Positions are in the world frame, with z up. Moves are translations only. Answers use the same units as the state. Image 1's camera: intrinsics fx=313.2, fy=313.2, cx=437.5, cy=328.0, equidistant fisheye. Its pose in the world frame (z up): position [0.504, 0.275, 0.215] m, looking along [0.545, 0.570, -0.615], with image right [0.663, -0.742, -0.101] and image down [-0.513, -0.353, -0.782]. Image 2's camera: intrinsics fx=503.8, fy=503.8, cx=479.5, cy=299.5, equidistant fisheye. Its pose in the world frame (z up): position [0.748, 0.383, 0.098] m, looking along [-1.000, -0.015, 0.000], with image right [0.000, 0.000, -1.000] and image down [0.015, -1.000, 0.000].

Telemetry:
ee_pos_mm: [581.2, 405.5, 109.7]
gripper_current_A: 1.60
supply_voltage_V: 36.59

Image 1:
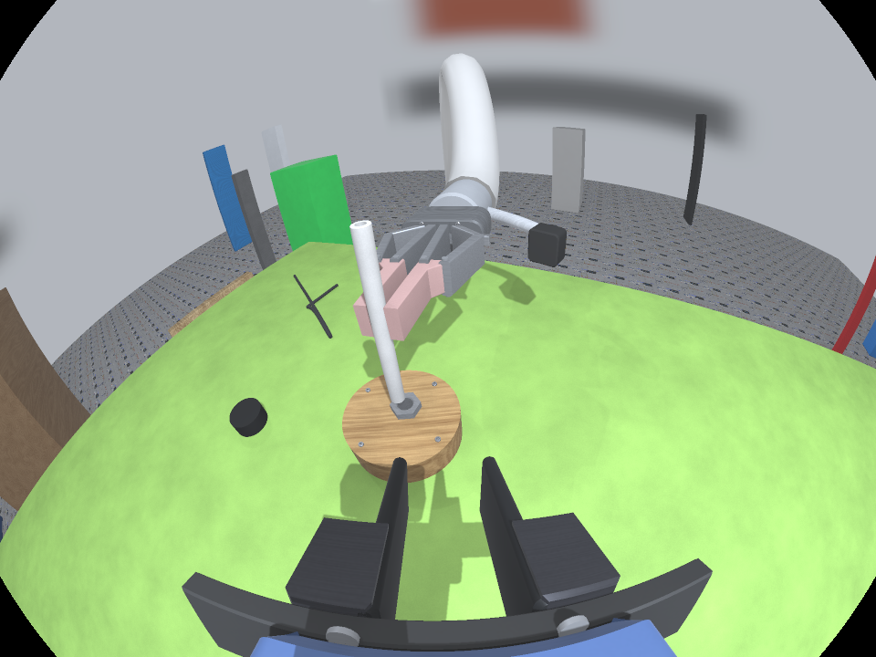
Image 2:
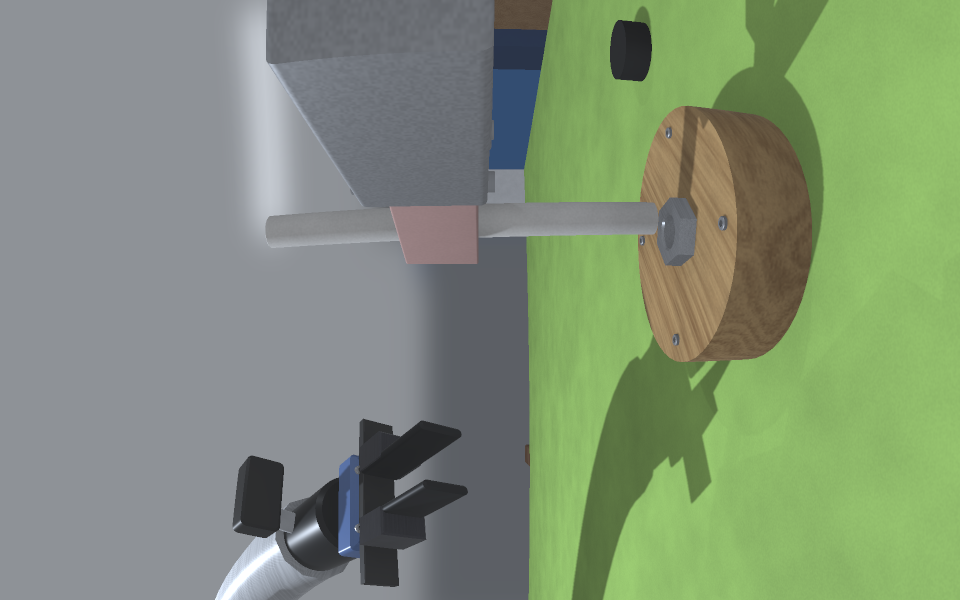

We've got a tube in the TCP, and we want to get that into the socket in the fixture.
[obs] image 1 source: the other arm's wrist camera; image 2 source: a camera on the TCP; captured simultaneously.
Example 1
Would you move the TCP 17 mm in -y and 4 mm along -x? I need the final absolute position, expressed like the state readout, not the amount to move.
[577.2, 388.5, 109.7]
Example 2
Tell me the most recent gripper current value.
1.60 A
